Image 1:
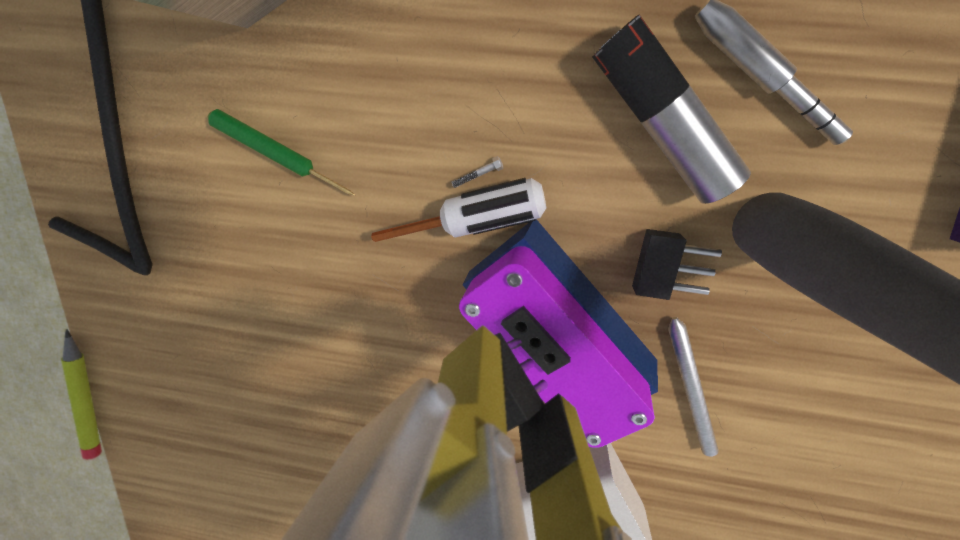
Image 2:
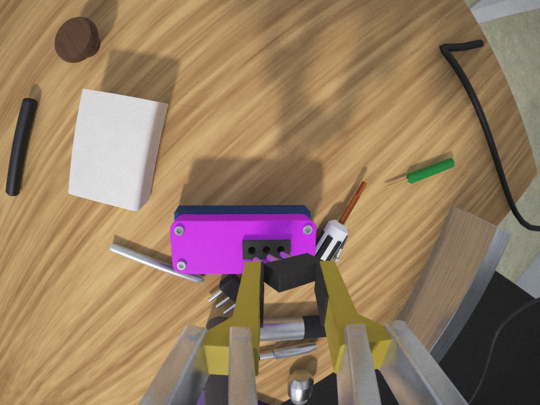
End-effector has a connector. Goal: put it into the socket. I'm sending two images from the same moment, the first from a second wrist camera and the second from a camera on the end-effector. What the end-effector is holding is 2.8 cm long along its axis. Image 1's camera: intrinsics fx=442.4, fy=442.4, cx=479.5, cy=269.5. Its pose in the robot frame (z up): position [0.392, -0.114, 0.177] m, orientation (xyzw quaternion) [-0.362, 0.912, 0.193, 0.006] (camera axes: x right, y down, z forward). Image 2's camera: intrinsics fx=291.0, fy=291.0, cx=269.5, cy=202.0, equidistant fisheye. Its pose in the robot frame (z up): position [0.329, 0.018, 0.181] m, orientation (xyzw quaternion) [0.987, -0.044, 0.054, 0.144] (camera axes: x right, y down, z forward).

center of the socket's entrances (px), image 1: (535,343)
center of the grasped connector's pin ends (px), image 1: (530,363)
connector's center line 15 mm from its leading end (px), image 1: (511,374)
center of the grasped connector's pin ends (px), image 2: (269,256)
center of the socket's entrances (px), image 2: (266,250)
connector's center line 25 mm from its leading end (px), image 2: (299,274)
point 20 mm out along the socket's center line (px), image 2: (271,263)
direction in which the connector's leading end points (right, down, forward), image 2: [-0.54, -0.16, 0.83]
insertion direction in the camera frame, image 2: [-0.12, -0.17, 0.98]
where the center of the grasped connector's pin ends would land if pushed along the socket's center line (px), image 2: (266,249)
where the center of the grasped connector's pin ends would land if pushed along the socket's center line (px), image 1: (534,343)
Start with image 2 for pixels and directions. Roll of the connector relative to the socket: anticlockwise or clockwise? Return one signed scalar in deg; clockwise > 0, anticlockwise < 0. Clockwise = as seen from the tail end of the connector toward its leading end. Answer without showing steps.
-1.2
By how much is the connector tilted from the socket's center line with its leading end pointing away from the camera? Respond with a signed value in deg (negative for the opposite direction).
-9.3
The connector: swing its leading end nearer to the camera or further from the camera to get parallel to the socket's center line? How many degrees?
further, 9.3 degrees
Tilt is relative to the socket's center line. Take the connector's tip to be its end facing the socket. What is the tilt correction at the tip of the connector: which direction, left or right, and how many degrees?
Right, 23.7°
